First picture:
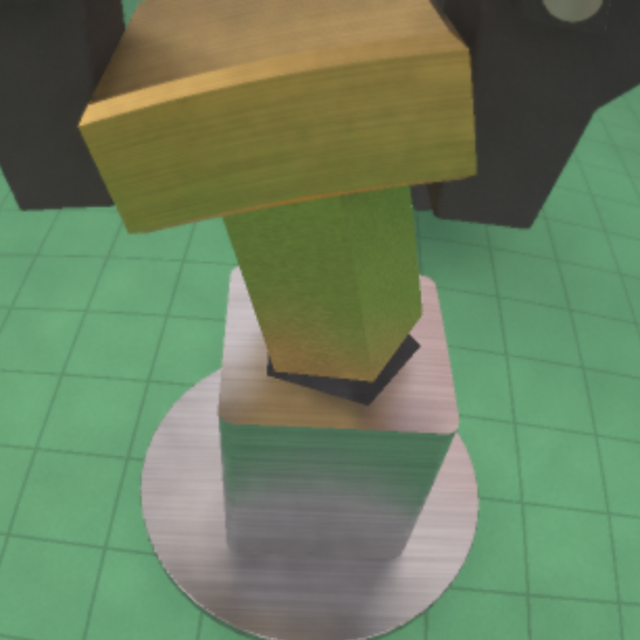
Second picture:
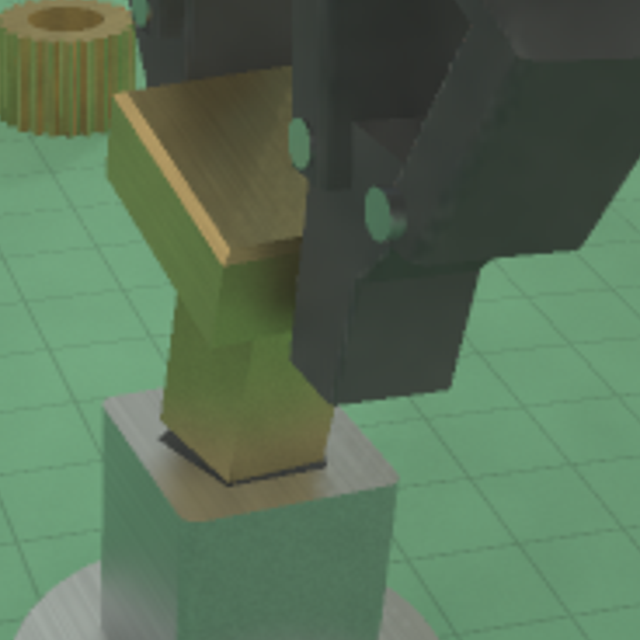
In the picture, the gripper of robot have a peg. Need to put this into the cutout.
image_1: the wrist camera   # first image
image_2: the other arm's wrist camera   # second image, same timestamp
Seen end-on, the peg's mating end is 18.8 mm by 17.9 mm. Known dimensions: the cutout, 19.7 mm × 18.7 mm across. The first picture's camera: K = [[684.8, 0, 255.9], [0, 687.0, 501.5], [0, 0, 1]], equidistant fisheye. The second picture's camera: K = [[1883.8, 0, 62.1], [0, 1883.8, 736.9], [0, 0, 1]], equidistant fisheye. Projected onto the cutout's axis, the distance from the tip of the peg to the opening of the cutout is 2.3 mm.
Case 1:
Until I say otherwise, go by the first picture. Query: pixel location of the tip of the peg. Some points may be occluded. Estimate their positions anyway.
(340, 325)

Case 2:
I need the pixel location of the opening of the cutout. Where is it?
(337, 340)

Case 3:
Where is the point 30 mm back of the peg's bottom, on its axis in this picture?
(287, 98)

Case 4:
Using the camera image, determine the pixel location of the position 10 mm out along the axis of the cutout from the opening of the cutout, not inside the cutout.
(346, 279)

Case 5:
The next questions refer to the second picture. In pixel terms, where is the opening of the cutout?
(247, 438)

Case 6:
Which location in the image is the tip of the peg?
(247, 421)

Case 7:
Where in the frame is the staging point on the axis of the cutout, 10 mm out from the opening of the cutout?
(252, 362)

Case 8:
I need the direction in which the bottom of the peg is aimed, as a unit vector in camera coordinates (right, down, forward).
[-0.05, 0.57, 0.82]

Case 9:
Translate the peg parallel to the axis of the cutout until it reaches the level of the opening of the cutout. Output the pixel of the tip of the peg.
(246, 438)

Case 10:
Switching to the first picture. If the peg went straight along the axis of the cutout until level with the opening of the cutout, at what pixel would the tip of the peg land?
(338, 339)

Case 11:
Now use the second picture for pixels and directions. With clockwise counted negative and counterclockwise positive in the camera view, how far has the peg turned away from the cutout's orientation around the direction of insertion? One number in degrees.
+1.9°

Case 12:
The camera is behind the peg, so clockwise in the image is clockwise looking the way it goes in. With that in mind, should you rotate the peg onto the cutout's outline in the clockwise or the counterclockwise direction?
Rotate it in the clockwise direction.

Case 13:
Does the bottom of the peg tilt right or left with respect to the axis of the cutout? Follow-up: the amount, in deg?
left, 4.8°

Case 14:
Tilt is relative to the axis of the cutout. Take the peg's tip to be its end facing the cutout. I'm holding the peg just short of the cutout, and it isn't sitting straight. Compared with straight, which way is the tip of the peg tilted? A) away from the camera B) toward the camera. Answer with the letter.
A

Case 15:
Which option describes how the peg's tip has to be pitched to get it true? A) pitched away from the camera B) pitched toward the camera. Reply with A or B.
B

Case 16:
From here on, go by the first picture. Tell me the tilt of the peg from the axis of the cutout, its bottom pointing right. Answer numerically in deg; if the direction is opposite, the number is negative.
14.4
